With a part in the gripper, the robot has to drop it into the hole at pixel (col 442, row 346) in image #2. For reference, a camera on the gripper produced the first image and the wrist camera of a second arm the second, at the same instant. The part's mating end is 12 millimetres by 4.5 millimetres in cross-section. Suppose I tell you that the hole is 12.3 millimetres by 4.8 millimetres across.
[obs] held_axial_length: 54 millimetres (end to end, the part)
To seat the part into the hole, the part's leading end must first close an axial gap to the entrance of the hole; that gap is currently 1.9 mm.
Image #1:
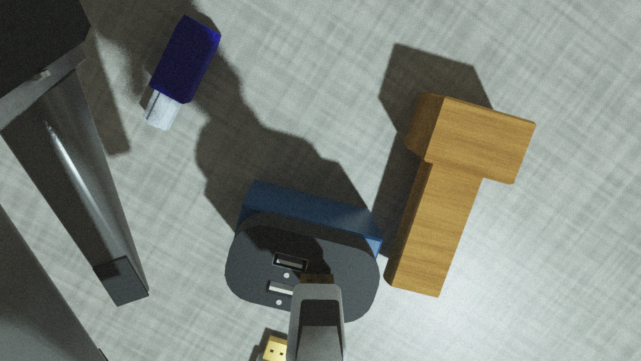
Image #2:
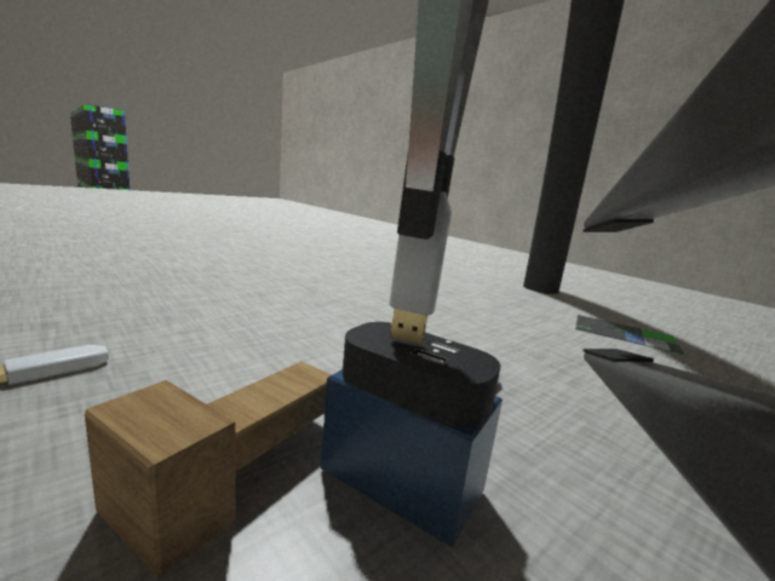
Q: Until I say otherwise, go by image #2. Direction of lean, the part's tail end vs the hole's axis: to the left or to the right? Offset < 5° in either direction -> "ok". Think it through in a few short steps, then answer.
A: Tip at [407, 339]
30 mm back along its center line: [419, 259]
If it were straight, that would be at [417, 259]
The difference has a component of 2.2 px to the right
At about 2.89 px/mm, that's 2.2 / 2.89 = 0.8 mm
Its tail end leans asin(0.8 / 30) = 2° that way, so its tip points to the left
So: ok

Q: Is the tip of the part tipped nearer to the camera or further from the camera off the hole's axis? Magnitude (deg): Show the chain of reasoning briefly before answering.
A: If it were straight, the part would be seen about 68° from end-on
It's seen about 67° from end-on
Its tail end leans 68 - 67 = 1° nearer to the camera, so its tip points further from the camera
So: 1° further

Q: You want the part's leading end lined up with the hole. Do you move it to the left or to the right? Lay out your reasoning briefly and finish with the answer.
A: Tip at [407, 339], hole at [442, 346]
Gap along the axis ≈ 1.9 mm
Pushed straight in, it lands at [406, 344]
Its miss has a component of 36.6 px to the left
Scale that way ≈ 2.72 px/mm
Offset = 36.6 / 2.72 = 13.5 mm
So: Right

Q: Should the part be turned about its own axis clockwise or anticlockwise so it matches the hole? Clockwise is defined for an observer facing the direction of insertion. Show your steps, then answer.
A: Across its tip, its midline runs from [391, 335] to [422, 343]
Matched to the hole, that would run from [393, 334] to [421, 344]
So it's rolled about 15° anticlockwise
So: Clockwise

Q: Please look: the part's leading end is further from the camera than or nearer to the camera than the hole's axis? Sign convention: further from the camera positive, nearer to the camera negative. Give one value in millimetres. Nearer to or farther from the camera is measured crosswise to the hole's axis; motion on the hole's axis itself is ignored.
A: -3.1
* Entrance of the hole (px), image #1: [282, 289]
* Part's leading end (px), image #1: [316, 279]
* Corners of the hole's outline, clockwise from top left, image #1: [268, 280], [299, 287], [296, 299], [264, 291]
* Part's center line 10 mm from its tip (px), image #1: [316, 292]
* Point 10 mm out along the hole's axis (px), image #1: [280, 302]
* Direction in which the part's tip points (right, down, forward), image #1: [0.00, -0.23, 0.97]
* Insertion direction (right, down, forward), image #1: [-0.03, -0.23, 0.97]
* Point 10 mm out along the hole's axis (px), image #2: [446, 321]
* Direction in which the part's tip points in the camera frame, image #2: [-0.13, 0.95, 0.27]
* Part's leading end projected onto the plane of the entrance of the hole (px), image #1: [316, 276]

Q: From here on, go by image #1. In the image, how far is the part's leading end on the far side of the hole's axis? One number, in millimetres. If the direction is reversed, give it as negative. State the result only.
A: -5.5

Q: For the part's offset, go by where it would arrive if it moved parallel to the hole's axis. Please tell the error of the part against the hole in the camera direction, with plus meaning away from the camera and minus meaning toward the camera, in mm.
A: -5.5 mm
